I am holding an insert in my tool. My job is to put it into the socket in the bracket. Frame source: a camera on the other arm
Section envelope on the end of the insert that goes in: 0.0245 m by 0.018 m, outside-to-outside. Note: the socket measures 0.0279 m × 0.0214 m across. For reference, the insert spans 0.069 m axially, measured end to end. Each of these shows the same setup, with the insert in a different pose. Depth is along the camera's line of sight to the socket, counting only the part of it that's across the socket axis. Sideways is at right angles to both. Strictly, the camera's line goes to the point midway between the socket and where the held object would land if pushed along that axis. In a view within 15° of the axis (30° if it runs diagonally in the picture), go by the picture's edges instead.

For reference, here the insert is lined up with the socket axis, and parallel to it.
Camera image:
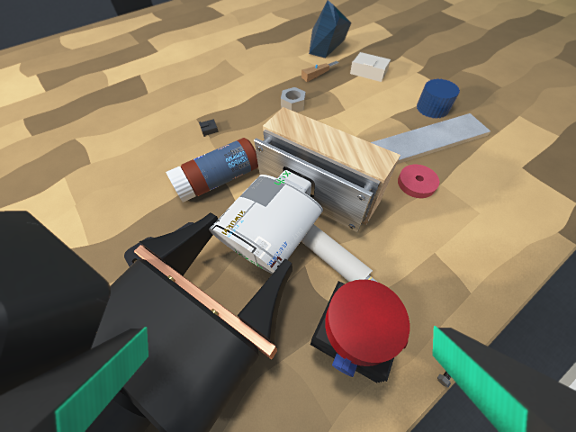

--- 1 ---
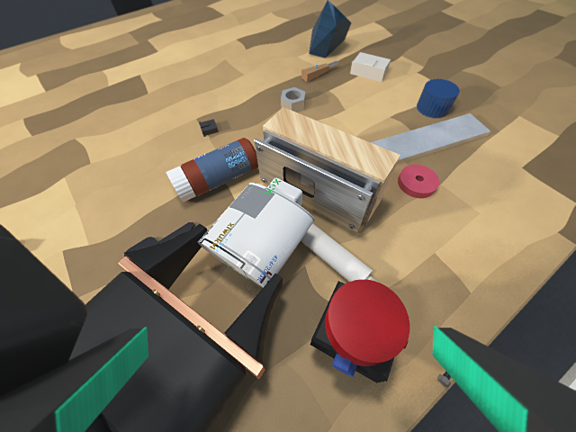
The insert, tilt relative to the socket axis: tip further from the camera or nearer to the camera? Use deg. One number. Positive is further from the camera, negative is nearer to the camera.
-2
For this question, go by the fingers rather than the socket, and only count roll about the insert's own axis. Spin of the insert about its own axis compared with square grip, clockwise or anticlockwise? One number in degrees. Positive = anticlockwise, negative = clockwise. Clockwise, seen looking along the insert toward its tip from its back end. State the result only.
0
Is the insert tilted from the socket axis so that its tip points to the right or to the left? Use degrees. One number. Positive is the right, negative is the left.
-2
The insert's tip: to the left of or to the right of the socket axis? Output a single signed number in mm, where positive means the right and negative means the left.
-1
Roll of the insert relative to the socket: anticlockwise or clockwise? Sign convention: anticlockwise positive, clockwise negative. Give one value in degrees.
-1
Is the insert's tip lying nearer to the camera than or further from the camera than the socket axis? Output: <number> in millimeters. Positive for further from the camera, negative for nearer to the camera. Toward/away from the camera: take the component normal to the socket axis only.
-2
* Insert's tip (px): (289, 190)
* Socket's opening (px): (298, 182)

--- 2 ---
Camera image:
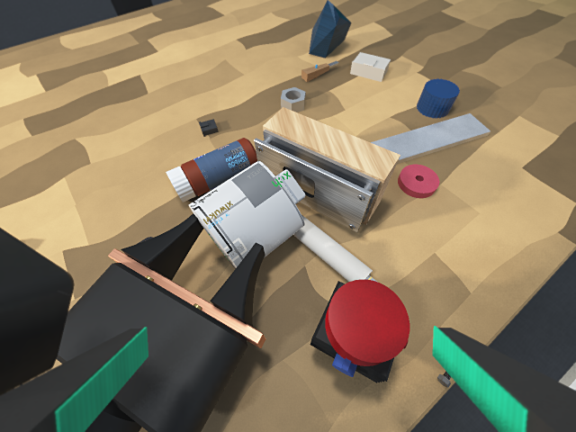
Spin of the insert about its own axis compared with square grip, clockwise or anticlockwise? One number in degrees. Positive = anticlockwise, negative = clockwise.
-31
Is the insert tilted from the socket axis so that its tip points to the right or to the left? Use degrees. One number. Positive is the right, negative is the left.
+13
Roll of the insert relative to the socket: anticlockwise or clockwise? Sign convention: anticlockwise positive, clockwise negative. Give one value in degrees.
-31
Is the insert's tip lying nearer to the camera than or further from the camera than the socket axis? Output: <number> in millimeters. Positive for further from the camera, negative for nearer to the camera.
-4
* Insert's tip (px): (292, 185)
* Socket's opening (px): (298, 182)

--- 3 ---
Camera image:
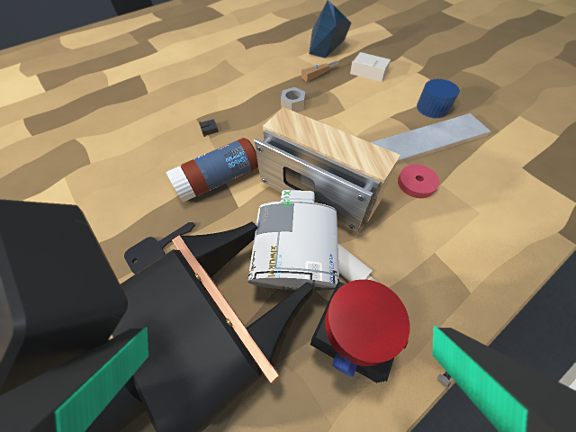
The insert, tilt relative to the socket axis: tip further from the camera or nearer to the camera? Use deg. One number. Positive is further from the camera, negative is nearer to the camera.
+14
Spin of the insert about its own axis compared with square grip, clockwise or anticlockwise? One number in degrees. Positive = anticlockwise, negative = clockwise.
+1
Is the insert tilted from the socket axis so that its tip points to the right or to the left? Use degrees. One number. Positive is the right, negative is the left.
-27
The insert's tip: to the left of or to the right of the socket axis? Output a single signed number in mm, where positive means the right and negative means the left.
+7
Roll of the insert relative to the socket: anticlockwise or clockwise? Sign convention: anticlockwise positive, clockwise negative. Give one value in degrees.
0
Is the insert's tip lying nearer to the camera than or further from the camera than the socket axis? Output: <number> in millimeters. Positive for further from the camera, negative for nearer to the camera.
+3
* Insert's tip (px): (298, 197)
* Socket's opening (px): (298, 182)

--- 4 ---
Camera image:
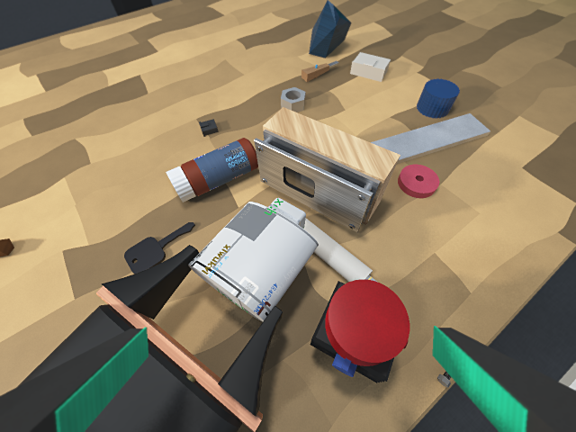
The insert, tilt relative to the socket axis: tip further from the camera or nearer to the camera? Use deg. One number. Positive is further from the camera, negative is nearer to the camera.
+2
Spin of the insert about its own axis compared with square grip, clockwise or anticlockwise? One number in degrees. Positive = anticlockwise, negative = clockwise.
+4
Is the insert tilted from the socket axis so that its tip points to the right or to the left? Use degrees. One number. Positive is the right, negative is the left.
+1
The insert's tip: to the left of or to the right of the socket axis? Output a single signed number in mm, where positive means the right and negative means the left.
+9
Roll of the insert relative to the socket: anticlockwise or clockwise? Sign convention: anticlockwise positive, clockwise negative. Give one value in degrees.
-1
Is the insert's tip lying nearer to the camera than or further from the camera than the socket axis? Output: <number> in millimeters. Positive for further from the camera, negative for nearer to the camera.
-10
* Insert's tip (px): (291, 212)
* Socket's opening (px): (298, 182)

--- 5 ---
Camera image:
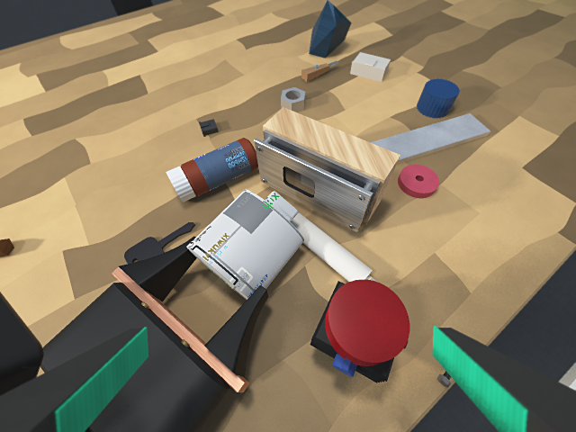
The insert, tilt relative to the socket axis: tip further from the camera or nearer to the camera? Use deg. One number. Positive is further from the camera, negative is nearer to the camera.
-1
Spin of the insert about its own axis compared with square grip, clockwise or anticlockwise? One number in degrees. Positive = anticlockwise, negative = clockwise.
-20
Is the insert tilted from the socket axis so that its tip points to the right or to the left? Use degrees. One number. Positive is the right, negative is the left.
+2
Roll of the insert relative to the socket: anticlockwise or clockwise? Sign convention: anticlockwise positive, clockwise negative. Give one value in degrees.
-20
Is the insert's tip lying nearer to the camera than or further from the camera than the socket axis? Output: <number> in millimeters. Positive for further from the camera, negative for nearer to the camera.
+5
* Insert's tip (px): (283, 205)
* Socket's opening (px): (298, 182)

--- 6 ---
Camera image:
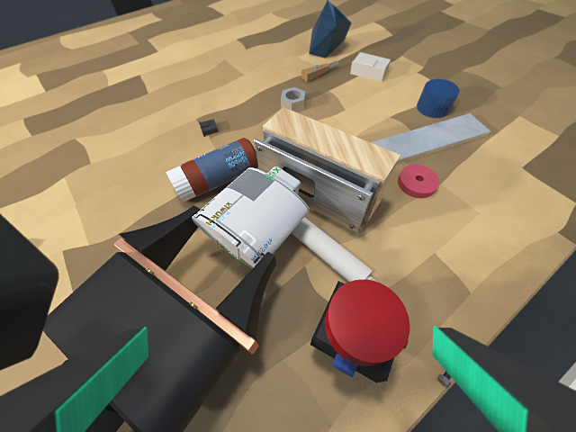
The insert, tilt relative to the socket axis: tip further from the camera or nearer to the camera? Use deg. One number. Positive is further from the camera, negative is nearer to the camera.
+3
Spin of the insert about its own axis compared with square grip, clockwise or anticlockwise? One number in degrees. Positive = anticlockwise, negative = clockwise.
-8
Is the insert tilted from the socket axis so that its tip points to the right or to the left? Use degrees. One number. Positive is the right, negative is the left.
+3
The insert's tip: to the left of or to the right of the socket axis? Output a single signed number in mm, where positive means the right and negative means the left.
-8
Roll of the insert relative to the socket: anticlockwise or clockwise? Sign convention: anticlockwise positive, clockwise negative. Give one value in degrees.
-8
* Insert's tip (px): (286, 180)
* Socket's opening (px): (298, 182)

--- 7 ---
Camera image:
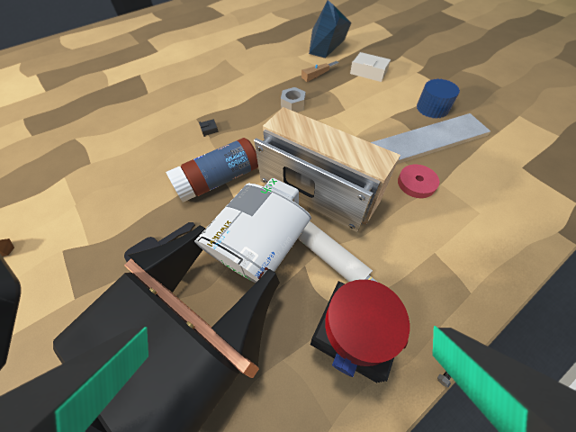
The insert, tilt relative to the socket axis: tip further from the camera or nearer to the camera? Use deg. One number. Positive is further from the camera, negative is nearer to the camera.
+2
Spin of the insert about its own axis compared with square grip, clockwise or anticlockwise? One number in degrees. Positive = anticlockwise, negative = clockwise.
-8
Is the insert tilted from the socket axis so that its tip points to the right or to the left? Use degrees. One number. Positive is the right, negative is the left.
-2
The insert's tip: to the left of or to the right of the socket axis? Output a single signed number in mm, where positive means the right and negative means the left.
-4
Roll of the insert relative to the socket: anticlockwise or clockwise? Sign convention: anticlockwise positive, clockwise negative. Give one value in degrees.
+1
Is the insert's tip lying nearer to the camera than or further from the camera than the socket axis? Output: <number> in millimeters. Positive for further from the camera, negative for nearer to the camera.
+2
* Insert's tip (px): (285, 190)
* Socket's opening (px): (298, 182)
